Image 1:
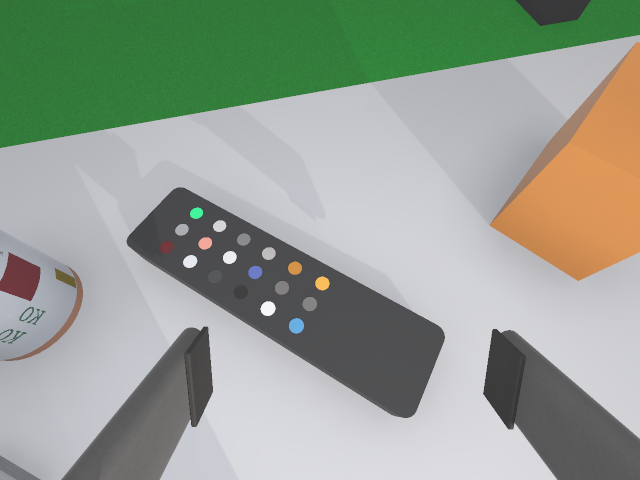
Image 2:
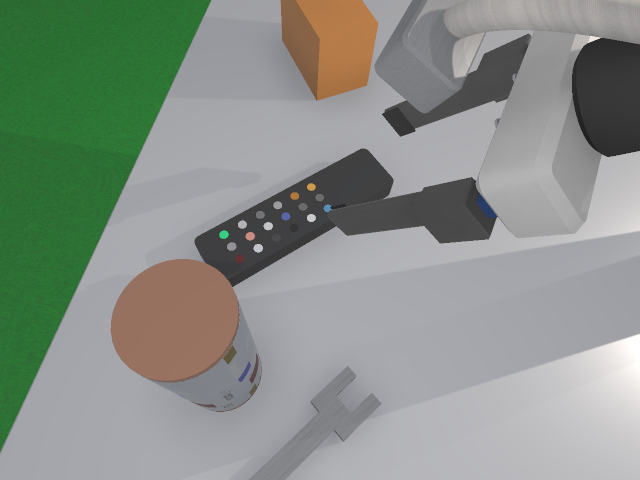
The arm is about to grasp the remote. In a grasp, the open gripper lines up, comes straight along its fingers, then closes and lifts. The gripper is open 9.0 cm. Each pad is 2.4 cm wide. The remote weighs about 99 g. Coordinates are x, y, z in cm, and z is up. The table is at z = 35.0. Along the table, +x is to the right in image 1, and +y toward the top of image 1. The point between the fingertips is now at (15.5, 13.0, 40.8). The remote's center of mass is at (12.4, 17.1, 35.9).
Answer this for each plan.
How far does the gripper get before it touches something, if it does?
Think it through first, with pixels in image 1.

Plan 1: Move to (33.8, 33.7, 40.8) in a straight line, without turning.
Path of the gripper's tip: (349, 360) to (632, 4)
Height above the table: 5.8 cm to 5.8 cm
After 8.5 cm, a finger hits the block at (613, 173).
Answer: About 8.5 cm
